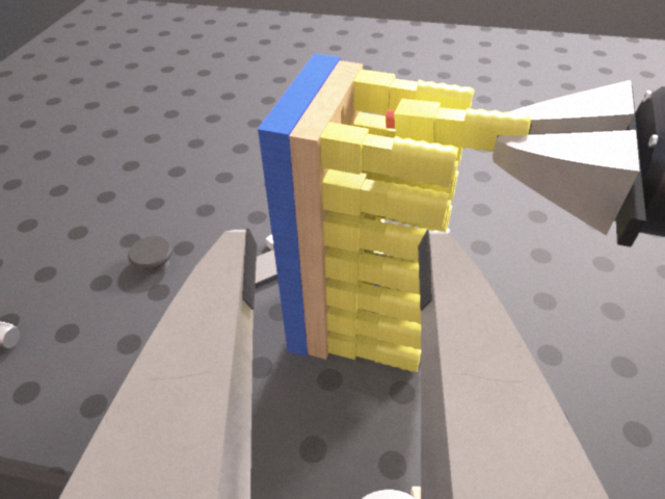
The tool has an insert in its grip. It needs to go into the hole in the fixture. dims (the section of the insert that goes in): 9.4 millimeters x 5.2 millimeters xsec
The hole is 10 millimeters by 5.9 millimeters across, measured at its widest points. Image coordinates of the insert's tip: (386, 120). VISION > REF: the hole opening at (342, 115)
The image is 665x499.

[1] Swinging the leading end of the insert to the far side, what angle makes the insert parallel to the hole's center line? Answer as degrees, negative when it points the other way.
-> -7

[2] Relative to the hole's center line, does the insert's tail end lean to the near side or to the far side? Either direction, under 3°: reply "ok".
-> near side

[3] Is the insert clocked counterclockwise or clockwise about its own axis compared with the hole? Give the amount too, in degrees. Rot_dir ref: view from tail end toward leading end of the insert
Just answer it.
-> 4° counterclockwise

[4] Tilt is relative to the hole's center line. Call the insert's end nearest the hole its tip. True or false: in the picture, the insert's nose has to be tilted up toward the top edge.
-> True

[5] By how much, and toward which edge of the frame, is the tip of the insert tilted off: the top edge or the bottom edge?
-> 3° toward the bottom edge

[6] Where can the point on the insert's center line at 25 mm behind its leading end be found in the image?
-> (433, 125)

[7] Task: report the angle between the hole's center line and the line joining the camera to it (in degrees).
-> 75

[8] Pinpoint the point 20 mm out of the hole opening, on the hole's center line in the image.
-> (378, 121)

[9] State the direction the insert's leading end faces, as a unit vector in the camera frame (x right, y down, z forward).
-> [-0.92, -0.19, 0.33]

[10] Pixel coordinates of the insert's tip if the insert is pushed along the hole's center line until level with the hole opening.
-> (342, 113)
